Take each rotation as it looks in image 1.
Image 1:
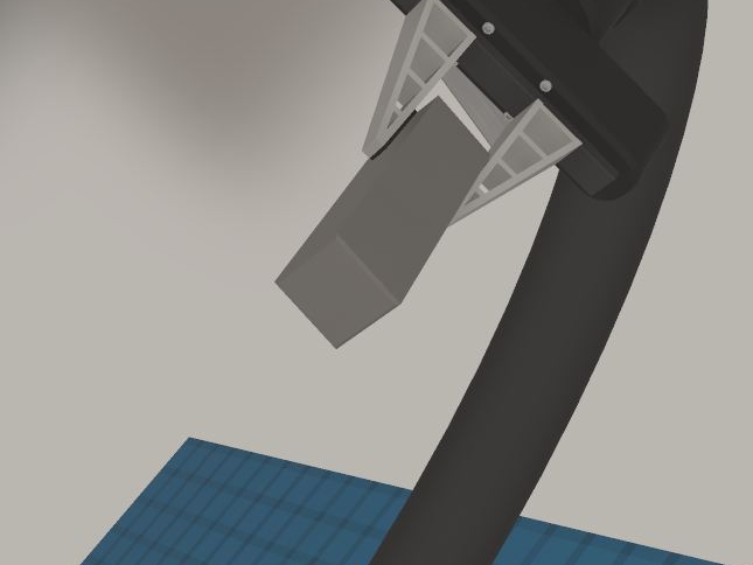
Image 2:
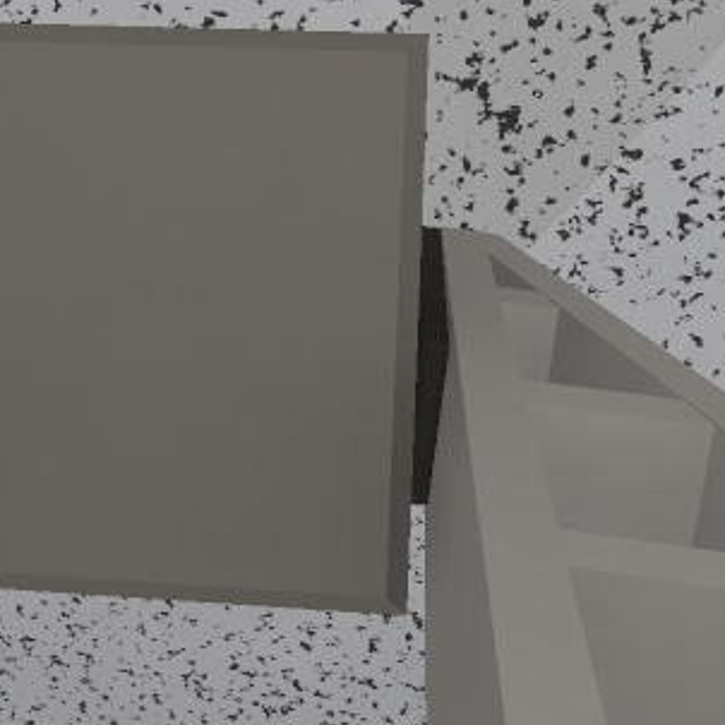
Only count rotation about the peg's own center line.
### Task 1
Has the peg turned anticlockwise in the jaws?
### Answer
No

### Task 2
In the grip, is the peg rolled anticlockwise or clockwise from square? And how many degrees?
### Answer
Clockwise, 5°

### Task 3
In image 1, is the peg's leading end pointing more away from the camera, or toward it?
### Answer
Toward
